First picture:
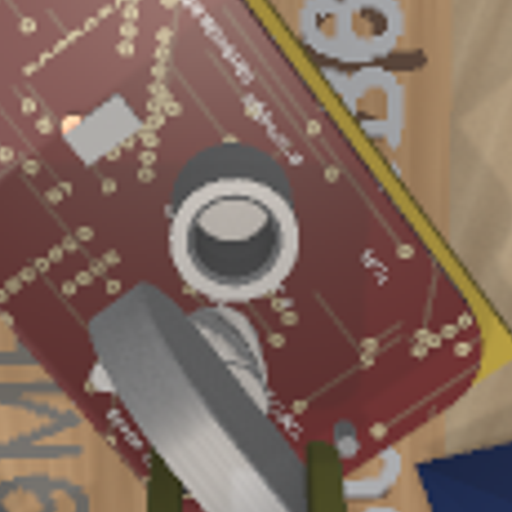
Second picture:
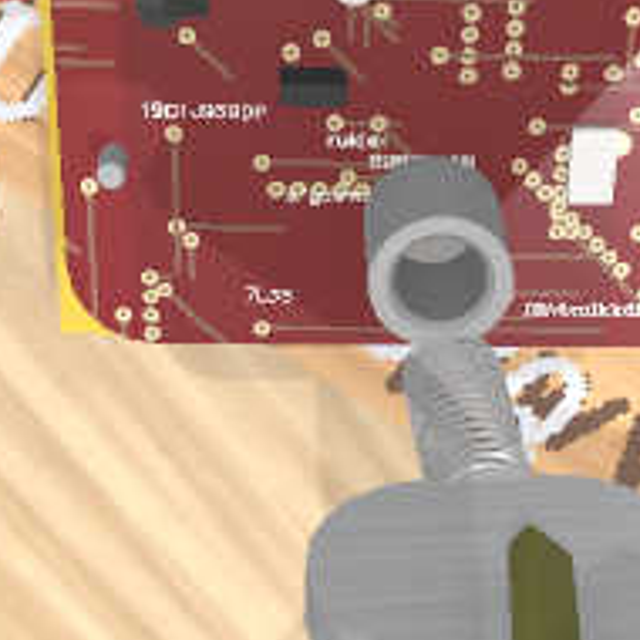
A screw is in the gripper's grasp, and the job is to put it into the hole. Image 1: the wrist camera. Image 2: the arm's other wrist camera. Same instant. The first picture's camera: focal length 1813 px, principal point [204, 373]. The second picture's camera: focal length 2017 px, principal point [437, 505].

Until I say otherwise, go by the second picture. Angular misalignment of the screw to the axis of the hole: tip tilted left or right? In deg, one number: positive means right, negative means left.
-3.6
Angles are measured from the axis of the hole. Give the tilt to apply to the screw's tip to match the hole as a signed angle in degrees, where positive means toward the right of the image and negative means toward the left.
+3.6°
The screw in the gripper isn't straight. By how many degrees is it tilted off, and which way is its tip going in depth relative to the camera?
5.0°, tip toward the camera
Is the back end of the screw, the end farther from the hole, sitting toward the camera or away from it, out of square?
Away from it
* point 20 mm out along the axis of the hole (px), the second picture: [454, 373]
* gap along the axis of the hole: 26.9 mm
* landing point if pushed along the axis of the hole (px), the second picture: [433, 249]
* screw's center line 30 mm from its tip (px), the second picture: [500, 565]
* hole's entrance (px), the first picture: [234, 240]
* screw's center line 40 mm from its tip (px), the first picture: [227, 468]
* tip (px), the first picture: [215, 346]
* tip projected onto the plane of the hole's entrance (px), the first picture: [213, 266]
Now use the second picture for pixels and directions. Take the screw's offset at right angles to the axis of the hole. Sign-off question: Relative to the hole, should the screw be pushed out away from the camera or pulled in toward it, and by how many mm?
Out away from the camera, 4.2 mm
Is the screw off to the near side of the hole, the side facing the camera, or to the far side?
near
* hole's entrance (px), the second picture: [441, 283]
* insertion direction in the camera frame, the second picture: [-0.07, -0.55, 0.83]
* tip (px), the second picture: [450, 371]
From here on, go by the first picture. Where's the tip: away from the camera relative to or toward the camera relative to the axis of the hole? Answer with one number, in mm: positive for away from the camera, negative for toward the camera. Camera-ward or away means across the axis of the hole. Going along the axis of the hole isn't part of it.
3.2
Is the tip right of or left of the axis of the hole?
left
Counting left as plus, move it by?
-2.8 mm
